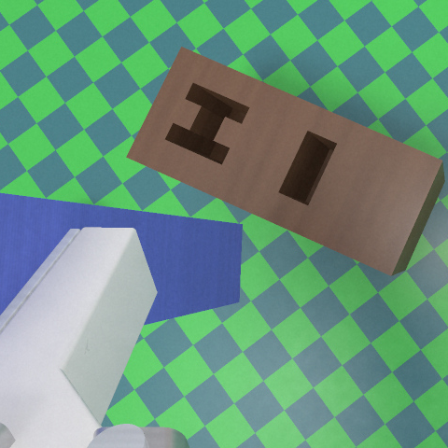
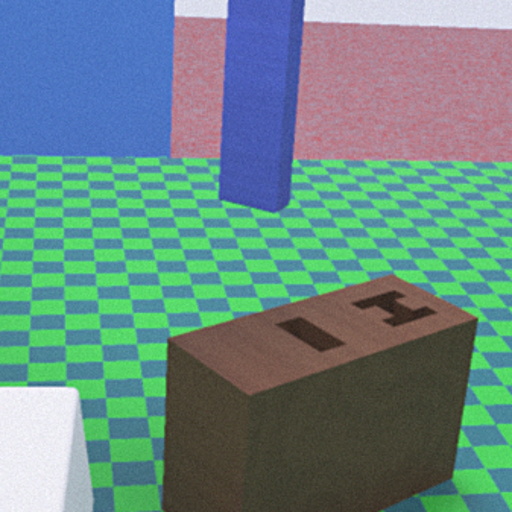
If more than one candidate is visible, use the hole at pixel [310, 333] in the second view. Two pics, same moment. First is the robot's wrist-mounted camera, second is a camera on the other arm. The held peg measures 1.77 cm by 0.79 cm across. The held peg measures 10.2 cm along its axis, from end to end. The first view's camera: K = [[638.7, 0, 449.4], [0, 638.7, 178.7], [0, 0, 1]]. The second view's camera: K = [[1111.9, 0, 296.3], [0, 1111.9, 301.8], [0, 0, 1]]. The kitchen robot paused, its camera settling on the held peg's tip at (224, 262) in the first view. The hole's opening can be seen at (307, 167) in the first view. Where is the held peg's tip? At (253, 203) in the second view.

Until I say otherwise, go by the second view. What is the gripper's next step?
Turn the held peg 24° clockwise, as seen from its rear end. Shift the held peg 17.7 mm to the right and 22.1 mm toward the viewer. Then guide it straight in.
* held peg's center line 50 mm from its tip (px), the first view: (107, 268)
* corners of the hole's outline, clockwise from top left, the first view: (307, 130), (337, 143), (308, 205), (278, 192)
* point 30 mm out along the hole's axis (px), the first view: (278, 150)
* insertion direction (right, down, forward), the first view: [0.00, 0.11, 0.99]
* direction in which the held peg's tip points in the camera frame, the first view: [0.00, 0.11, 0.99]
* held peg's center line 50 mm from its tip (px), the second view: (265, 16)
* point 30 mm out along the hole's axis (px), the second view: (320, 227)
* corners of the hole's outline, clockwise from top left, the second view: (274, 324), (300, 316), (347, 344), (320, 352)
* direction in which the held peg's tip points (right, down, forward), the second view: [-0.08, 0.90, 0.42]
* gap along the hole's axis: 26.9 mm
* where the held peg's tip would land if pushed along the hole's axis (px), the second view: (247, 293)
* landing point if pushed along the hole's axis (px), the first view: (259, 261)
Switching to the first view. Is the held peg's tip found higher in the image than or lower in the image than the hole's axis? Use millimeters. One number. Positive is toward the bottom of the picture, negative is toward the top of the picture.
27.5
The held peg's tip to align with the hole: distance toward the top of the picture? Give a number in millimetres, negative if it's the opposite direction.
27.5
